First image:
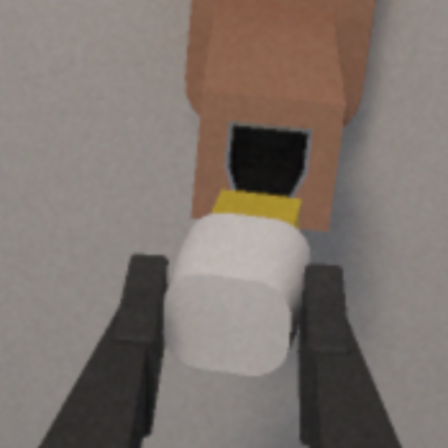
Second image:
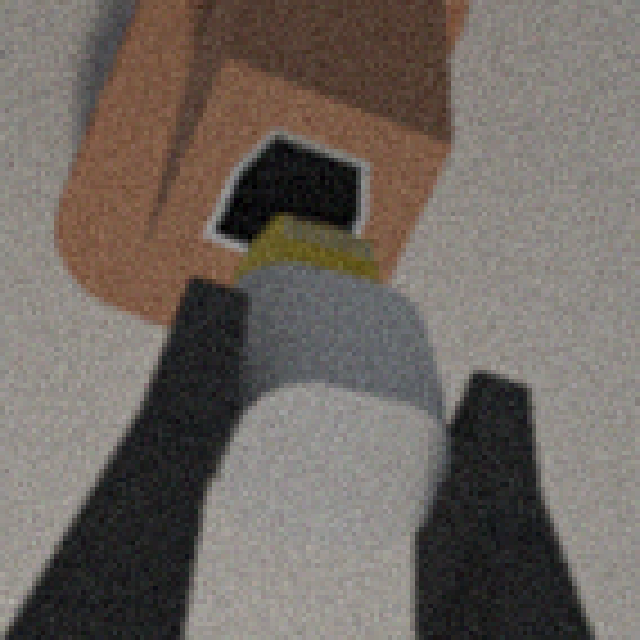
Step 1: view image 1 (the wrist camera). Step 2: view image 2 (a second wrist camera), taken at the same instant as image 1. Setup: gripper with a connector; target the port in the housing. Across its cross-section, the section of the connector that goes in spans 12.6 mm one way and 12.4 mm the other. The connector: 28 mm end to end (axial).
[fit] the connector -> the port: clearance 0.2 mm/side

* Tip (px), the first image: (259, 229)
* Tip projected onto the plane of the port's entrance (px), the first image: (260, 174)
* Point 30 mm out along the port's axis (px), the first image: (265, 248)
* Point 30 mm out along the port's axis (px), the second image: (278, 356)
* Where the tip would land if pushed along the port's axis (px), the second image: (311, 187)
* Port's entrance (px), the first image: (266, 162)
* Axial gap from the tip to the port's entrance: 0.0198 m

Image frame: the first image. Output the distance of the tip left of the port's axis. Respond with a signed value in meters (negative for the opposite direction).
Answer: 0.0010

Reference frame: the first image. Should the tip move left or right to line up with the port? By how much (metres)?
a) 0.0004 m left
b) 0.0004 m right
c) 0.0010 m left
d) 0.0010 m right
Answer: d
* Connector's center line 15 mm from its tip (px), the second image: (318, 375)

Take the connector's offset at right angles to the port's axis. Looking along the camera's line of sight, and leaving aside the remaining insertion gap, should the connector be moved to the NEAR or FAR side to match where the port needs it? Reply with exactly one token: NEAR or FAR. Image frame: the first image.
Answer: NEAR

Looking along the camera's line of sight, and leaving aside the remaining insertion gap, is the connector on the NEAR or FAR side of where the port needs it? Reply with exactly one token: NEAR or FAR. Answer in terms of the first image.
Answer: FAR
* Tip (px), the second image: (302, 282)

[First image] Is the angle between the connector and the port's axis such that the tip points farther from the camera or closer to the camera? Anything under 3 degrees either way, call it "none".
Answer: none
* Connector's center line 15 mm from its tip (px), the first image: (242, 276)
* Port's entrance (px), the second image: (295, 203)

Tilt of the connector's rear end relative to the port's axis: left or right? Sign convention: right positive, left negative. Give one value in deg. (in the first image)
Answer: -8
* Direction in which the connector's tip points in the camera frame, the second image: [-0.14, -0.40, 0.91]
